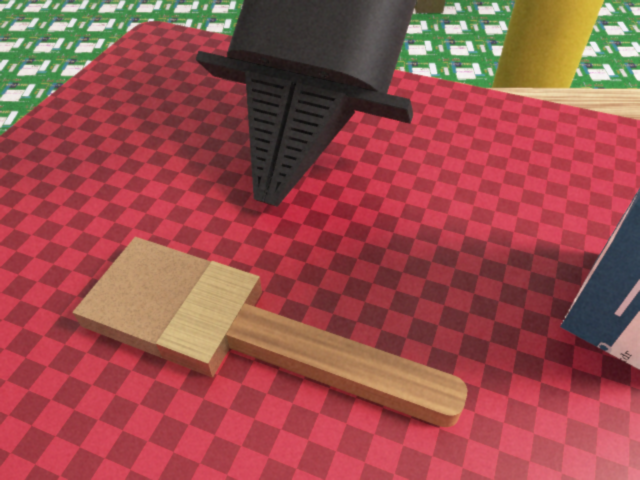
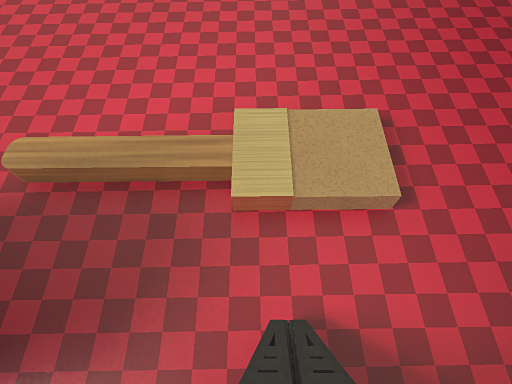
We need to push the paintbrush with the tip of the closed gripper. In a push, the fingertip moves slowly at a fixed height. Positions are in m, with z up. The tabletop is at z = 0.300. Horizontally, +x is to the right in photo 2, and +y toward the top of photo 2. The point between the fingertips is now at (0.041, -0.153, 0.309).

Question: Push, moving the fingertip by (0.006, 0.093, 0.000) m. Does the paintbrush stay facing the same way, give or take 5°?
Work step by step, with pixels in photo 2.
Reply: The push goes from (287, 326) to (289, 123).
In photo 2, it goes mostly up.
The center of mass is at (237, 157).
The push's line passes right of the center of mass.
Pushing up, right of the center of mass, turns it counterclockwise.
Answer: No.
